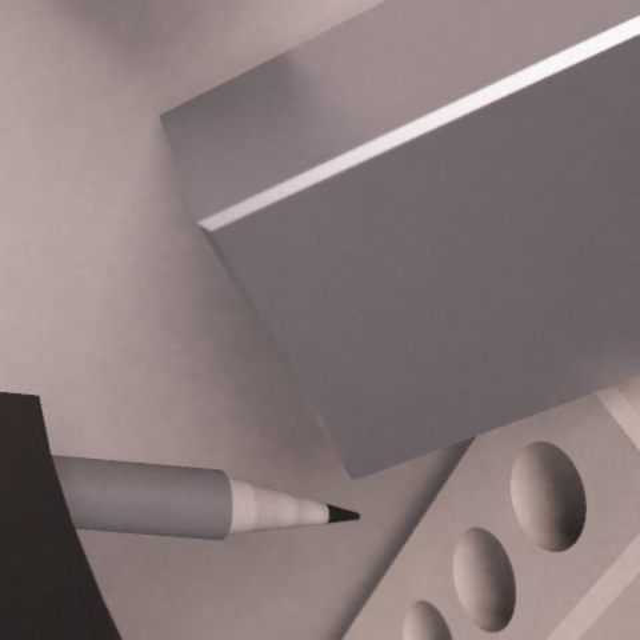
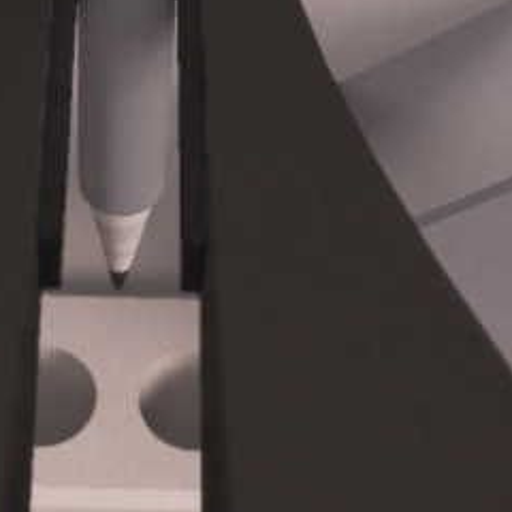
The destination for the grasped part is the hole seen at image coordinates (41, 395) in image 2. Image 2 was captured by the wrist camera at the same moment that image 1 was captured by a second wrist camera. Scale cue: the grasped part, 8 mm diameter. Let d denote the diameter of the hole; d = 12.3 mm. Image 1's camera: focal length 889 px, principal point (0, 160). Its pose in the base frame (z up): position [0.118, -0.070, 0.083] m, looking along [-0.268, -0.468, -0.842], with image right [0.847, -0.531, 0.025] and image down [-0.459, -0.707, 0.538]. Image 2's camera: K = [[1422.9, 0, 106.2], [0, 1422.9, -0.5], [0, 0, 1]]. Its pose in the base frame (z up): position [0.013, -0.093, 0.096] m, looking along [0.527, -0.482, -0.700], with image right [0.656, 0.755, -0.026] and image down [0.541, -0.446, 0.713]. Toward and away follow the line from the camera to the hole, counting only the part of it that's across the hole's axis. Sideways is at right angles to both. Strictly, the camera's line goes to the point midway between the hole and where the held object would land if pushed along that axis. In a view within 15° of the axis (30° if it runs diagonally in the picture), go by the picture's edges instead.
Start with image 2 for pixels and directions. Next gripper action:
Move the grasped part 8.3 mm left. Then slide it straight in.
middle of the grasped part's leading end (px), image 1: (358, 516)
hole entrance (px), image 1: (483, 578)
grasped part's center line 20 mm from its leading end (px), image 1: (201, 503)
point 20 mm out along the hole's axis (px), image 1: (335, 567)
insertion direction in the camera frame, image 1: [0.99, 0.12, 0.11]
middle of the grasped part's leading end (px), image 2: (118, 286)
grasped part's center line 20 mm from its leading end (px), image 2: (121, 166)
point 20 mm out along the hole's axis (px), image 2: (36, 296)
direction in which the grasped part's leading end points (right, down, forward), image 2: [-0.01, 0.70, 0.72]
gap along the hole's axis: 19.7 mm
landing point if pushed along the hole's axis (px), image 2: (116, 384)
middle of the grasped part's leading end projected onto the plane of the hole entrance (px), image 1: (506, 528)
